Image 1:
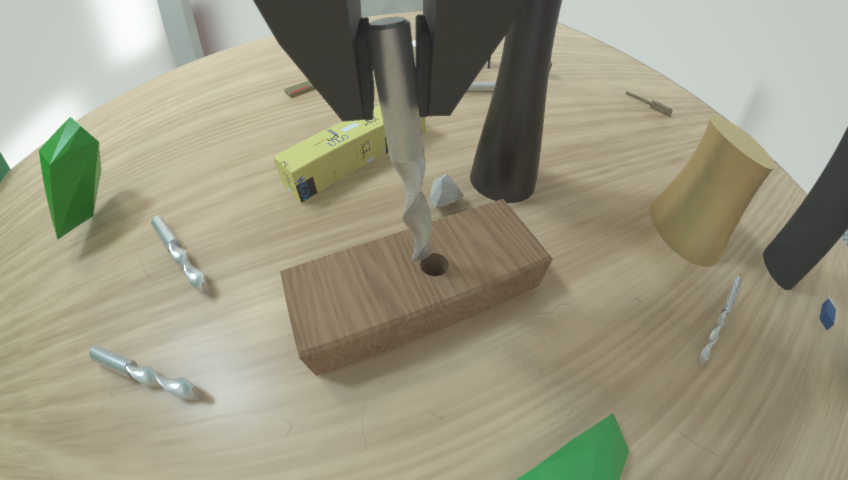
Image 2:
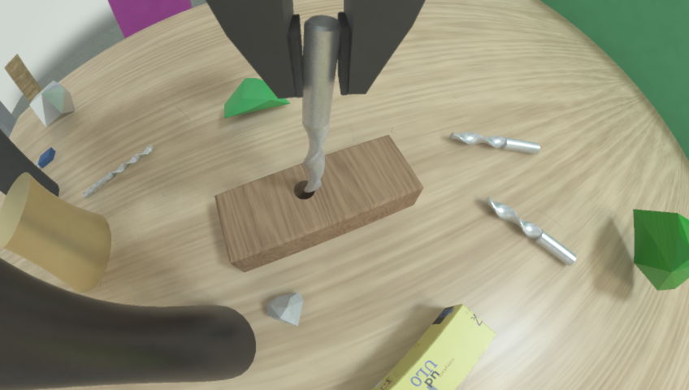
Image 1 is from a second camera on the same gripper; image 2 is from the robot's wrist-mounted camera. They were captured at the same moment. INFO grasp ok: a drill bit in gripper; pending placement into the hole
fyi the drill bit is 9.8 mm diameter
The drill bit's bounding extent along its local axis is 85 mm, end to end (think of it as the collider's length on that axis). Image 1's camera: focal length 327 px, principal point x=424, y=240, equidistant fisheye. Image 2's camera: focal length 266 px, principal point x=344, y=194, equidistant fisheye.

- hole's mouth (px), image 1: x=434, y=264
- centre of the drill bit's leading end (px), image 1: x=422, y=254
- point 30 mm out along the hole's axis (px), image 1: x=437, y=209
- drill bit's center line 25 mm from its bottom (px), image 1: x=415, y=208
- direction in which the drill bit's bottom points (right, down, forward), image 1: [0.09, 0.63, 0.77]
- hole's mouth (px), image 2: x=304, y=189
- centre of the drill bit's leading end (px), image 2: x=312, y=187
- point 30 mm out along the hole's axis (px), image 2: x=297, y=155
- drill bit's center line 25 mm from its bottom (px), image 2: x=314, y=156
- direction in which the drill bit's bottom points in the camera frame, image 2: [-0.12, 0.48, 0.87]
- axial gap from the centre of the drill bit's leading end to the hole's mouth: 4.9 mm
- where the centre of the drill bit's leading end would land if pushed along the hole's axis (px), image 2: x=313, y=191
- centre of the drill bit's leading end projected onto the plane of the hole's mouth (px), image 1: x=422, y=262
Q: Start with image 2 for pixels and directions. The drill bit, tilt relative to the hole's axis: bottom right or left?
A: left
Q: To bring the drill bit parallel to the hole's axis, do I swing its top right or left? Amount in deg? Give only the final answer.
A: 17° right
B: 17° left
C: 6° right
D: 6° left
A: D
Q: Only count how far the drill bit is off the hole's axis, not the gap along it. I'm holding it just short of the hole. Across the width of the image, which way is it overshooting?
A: To the right.
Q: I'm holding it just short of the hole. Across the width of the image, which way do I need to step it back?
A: To the left.
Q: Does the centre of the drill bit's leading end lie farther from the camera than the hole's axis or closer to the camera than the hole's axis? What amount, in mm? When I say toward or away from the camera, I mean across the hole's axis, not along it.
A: 2.1 mm closer
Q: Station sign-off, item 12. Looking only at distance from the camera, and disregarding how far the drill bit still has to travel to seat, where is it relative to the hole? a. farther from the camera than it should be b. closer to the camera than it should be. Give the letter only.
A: b
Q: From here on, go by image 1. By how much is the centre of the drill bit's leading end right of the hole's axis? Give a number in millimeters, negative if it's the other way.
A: -4.8
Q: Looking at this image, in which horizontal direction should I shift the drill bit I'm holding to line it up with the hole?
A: To the right.
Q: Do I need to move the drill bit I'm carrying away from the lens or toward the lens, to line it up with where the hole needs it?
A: I need to move it toward the lens.
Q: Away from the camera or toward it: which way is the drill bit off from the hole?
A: away
